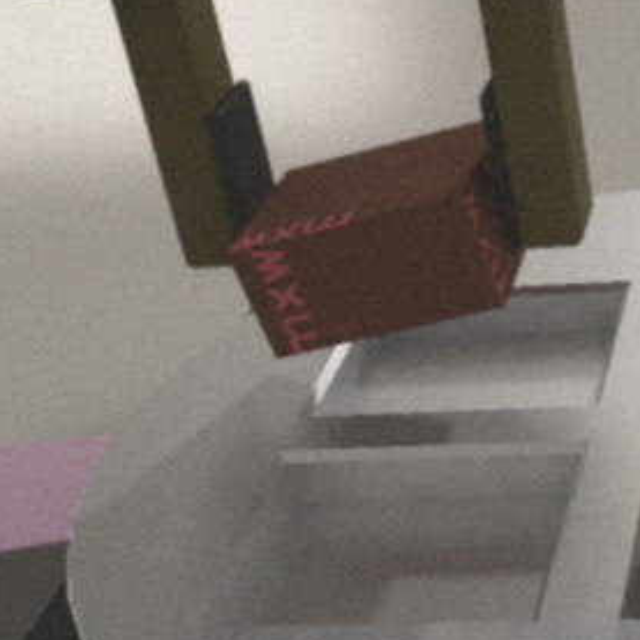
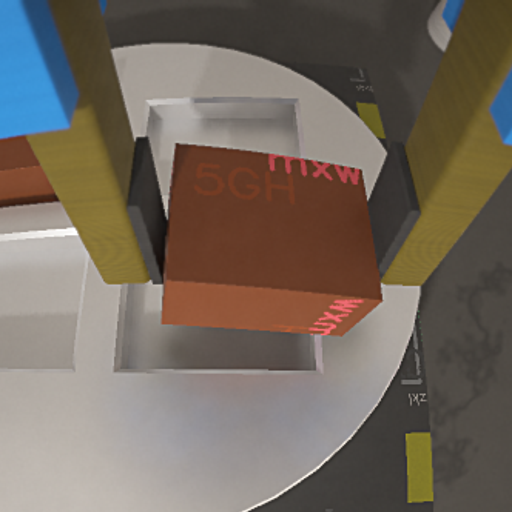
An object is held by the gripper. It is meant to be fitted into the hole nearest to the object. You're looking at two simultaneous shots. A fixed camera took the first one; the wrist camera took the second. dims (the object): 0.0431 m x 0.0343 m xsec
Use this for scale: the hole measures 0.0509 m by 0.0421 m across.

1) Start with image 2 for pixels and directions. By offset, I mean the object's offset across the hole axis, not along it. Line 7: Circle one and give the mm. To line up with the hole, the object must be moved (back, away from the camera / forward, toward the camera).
Forward, toward the camera, 1 mm

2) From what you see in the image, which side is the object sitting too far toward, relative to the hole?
The right

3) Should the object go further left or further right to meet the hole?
left

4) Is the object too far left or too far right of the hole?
right

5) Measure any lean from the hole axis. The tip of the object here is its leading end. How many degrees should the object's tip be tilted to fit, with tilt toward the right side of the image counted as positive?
10.7°
